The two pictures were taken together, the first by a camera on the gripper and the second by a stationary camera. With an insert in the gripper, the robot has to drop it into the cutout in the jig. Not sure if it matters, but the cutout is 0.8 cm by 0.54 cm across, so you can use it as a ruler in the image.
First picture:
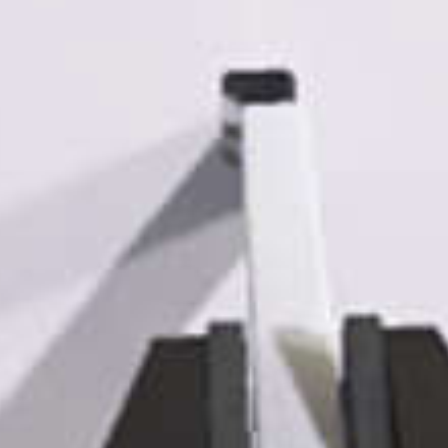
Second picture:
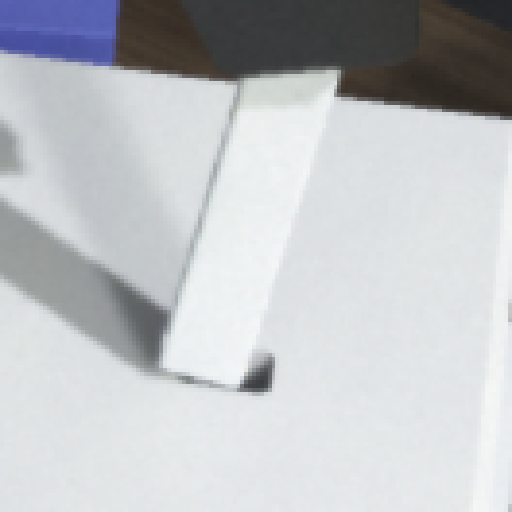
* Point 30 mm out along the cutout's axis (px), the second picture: (262, 72)
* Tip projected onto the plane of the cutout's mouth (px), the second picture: (199, 371)
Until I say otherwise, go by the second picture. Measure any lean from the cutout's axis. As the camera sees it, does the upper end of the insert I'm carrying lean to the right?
Yes
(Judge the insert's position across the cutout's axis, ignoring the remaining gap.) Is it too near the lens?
Yes
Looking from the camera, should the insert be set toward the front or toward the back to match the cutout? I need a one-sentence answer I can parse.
It should be set toward the back.
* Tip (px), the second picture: (200, 364)
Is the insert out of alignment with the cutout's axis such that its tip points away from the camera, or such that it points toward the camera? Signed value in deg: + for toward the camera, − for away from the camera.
0.0
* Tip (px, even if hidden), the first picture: (274, 148)
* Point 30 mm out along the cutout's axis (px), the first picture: (276, 397)
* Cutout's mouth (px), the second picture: (225, 367)
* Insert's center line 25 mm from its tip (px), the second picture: (273, 127)
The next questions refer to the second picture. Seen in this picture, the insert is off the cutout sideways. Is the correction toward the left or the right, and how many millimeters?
Toward the right, 2.1 mm
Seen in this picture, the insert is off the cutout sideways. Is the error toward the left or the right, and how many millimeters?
Toward the left, 2.1 mm
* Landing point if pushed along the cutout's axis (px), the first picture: (273, 142)
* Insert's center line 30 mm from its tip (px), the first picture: (292, 372)
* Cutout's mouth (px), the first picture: (258, 118)
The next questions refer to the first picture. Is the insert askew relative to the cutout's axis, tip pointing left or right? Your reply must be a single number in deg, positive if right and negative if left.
0.0
